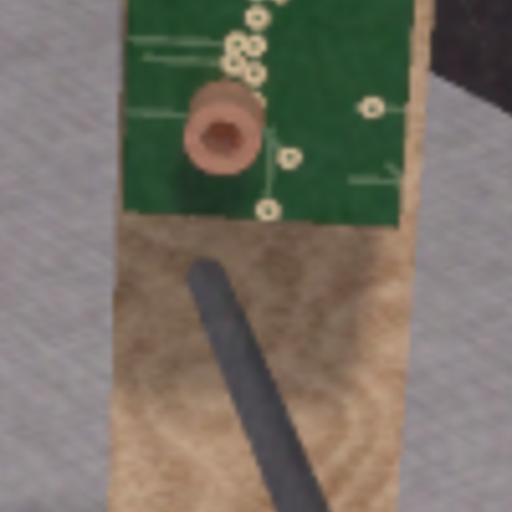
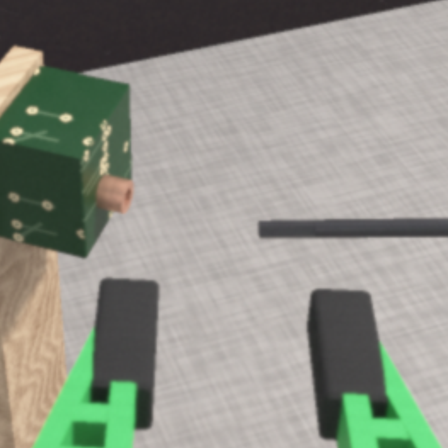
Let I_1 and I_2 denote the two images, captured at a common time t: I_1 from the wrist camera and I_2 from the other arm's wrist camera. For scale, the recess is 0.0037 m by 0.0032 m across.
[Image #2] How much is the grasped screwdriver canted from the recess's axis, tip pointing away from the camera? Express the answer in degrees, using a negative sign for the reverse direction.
-0.7
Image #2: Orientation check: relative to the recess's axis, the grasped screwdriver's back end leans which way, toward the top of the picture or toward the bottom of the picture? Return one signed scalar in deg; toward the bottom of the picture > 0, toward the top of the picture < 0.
-13.8
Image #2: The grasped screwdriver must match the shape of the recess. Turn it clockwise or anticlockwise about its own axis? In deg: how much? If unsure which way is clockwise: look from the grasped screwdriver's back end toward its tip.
Unclear from this view: somewhere between 20.0° clockwise and 11.0° anticlockwise. A closer look or another angle would help.
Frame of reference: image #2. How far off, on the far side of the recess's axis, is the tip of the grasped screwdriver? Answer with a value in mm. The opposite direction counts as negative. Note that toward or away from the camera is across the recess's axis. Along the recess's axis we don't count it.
+0.4
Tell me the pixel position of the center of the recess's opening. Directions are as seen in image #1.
[222, 139]
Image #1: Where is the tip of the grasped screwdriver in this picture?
[205, 276]
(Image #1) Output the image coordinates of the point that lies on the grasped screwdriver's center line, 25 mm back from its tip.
[248, 377]
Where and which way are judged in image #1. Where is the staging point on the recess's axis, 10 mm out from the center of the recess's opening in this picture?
[215, 190]
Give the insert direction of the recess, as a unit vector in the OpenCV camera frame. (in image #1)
[0.05, -0.49, 0.87]
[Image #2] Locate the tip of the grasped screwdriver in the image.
[258, 229]
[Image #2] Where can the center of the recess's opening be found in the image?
[127, 197]
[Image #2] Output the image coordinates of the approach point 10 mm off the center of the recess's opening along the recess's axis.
[179, 209]
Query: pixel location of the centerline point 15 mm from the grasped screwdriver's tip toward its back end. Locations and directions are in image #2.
[345, 228]
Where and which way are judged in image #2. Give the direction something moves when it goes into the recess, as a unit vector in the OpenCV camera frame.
[-0.93, -0.20, 0.29]
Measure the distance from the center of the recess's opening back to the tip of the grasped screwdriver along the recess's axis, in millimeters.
24.7 mm
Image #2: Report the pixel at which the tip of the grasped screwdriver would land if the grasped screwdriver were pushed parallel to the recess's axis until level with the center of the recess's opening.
[128, 198]
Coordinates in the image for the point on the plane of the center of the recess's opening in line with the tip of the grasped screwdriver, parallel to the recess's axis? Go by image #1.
[224, 144]
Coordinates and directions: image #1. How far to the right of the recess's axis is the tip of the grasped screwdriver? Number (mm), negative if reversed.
+0.2
